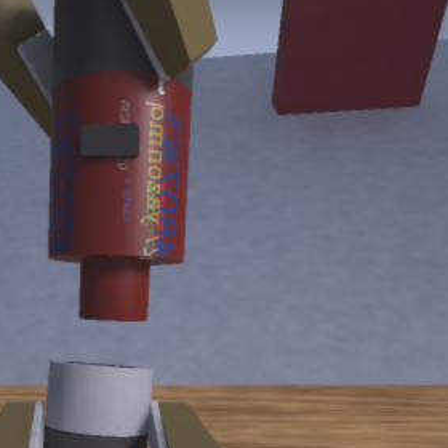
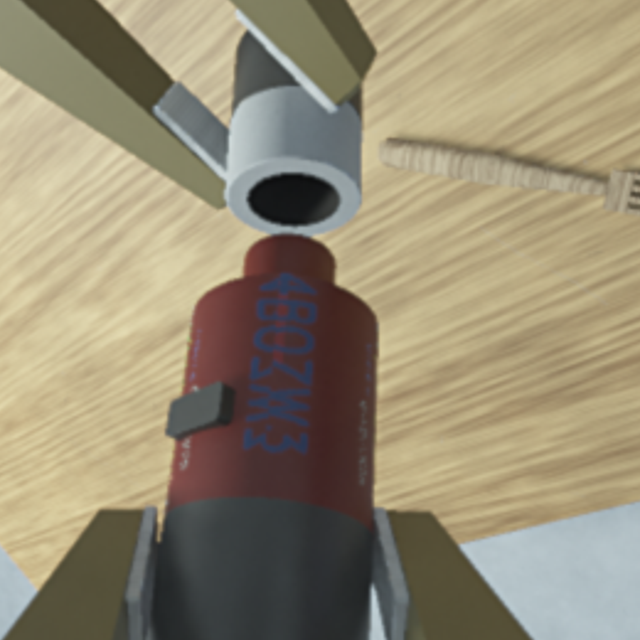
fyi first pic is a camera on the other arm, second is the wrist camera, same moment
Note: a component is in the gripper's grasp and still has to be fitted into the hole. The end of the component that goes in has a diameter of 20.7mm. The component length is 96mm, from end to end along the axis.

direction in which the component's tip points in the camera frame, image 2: [0.09, -0.90, 0.43]
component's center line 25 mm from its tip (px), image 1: [116, 235]
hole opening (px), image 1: [101, 364]
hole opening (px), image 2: [293, 201]
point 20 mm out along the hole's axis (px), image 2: [290, 279]
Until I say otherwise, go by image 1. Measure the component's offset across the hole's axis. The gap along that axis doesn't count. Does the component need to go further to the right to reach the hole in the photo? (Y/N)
N
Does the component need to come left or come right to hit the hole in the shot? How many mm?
Left, 2 mm
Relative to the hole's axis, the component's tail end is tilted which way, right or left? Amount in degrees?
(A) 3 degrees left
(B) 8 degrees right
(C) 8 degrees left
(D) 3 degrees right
A
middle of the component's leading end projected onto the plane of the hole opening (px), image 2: [292, 208]
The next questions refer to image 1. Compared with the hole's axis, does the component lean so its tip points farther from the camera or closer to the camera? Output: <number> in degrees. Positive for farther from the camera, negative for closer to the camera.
5
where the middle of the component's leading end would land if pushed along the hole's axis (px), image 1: [109, 365]
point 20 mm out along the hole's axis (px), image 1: [106, 297]
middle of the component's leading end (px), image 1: [113, 320]
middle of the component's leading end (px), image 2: [290, 260]
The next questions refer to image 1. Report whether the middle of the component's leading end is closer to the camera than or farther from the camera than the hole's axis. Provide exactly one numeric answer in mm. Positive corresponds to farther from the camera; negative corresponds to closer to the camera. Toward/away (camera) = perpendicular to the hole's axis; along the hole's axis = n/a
2
